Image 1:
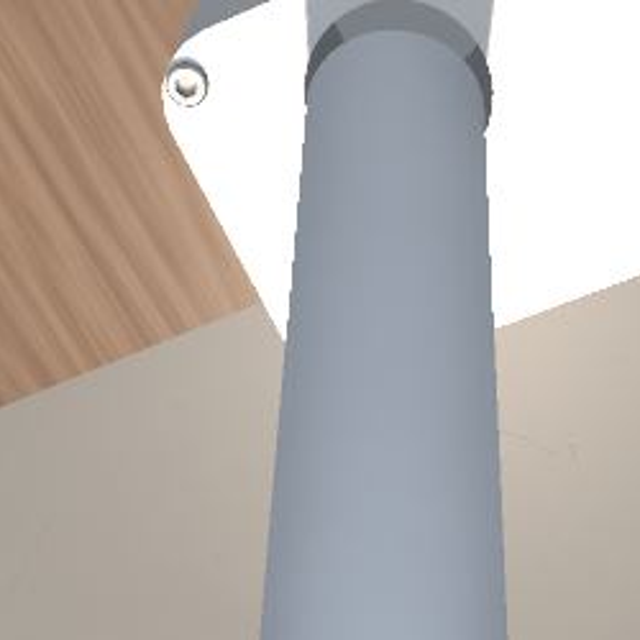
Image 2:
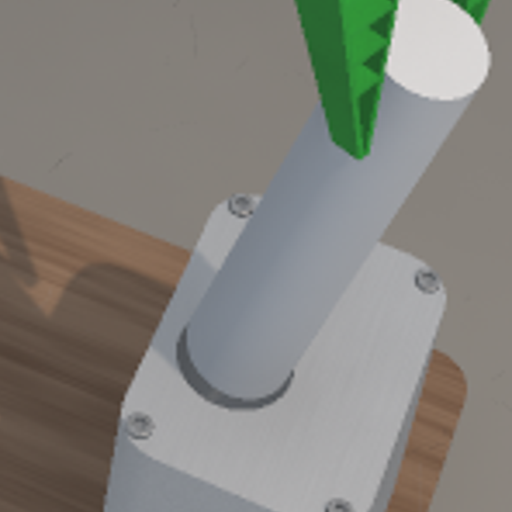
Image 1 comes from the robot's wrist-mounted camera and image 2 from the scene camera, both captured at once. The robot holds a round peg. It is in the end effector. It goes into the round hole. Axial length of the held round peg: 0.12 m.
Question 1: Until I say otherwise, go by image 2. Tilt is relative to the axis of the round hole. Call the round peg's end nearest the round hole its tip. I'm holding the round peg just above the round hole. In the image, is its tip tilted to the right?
No
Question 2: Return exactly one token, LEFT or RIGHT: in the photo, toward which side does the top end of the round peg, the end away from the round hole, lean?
RIGHT
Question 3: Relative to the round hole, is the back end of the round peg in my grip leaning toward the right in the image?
Yes
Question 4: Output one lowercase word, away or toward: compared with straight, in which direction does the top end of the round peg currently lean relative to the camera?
toward
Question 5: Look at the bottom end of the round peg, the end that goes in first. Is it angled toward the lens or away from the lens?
away
